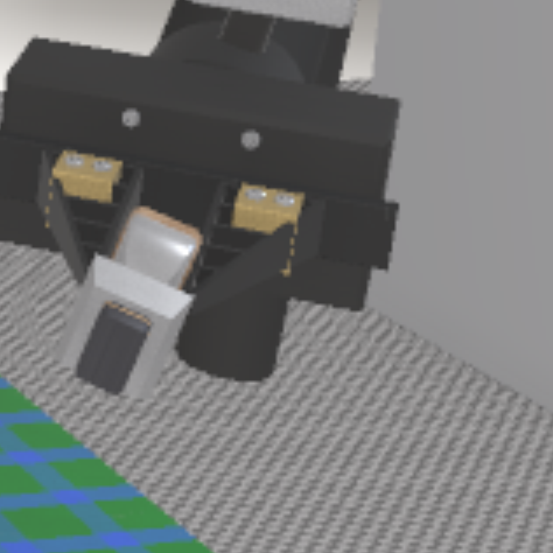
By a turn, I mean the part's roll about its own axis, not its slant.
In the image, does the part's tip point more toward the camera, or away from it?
toward
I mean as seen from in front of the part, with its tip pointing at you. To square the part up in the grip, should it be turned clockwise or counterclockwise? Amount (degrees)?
counterclockwise, 14 deg
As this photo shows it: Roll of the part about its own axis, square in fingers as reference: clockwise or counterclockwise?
clockwise
